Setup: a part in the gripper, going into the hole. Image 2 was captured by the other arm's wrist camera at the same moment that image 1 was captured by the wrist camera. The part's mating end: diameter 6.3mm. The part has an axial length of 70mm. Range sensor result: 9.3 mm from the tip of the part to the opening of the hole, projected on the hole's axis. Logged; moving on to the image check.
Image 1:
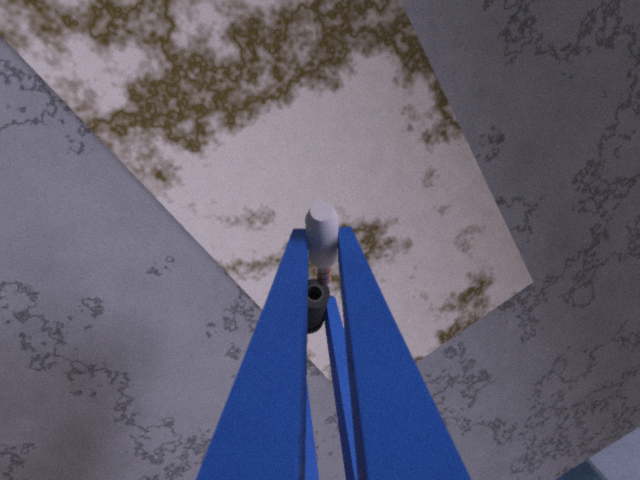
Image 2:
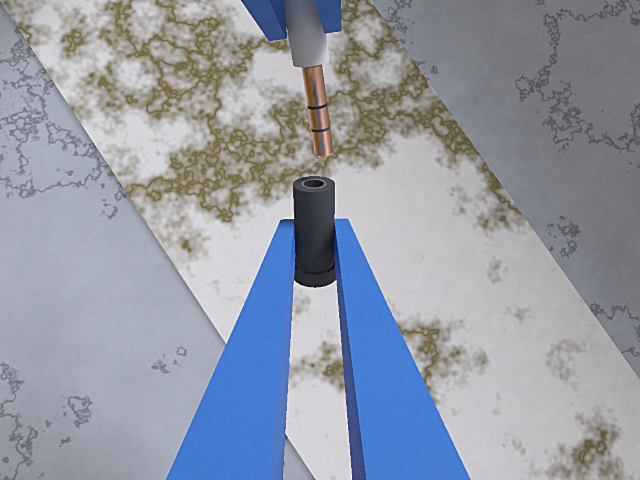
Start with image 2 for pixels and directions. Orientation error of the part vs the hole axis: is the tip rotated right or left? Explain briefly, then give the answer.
Tip at (324, 154)
30 mm back along its center line: (311, 62)
If it were straight, that would be at (324, 60)
The difference has a component of 13.4 px left
At about 3.3 px/mm, that's 13.4 / 3.3 = 4.1 mm
Its back end leans asin(4.1 / 30) = 8° that way, so its tip points right
Final answer: Right
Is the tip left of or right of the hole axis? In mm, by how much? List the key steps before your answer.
Tip at (324, 154), hole at (313, 183)
Gap along the axis ≈ 9.3 mm
Pushed straight in, it lands at (324, 180)
Its miss has a component of 10.7 px right
Scale that way ≈ 2.92 px/mm
Offset = 10.7 / 2.92 = 3.7 mm
Final answer: Right, 3.7 mm
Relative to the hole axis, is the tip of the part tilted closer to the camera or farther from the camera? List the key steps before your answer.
If it were straight, the part would be seen about 71° from end-on
It's seen about 67° from end-on
Its back end leans 71 - 67 = 4° closer to the camera, so its tip points farther from the camera
Final answer: Farther
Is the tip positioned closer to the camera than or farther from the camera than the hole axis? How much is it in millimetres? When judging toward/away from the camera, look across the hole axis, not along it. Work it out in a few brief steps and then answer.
Image 2: tip at (324, 154), hole at (313, 183)
Image 1: tip at (324, 279), hole at (314, 293)
Let g be the gap along the axis, d the offset away from image 2's camera, and s the offset to the right in image 2
s ≈ 3.7 mm
In image 2 it looks 9.7 mm out along the axis: 0.92 g + 0.38 d = 9.7
In image 1 it looks 7.0 mm out along the axis: 0.37 g + 0.87 d + 0.33 s = 7.0
Solving: g = 9.5 mm, d = 2.6 mm
Final answer: Farther, 2.6 mm
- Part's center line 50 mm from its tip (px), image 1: (322, 235)
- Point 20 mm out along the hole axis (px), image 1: (319, 276)
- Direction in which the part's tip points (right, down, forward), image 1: [0.02, 0.39, 0.92]
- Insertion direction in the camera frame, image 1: [-0.11, 0.46, 0.88]
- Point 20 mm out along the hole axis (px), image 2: (313, 125)
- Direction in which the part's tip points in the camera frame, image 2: [0.14, 0.83, 0.54]
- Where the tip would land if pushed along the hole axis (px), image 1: (321, 287)
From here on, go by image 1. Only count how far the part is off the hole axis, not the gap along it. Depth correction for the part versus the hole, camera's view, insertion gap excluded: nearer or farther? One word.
nearer
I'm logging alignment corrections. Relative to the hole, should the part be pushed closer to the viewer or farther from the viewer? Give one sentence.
It should be pushed closer to the viewer.
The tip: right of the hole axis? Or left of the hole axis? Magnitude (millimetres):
Right, 2.4 mm
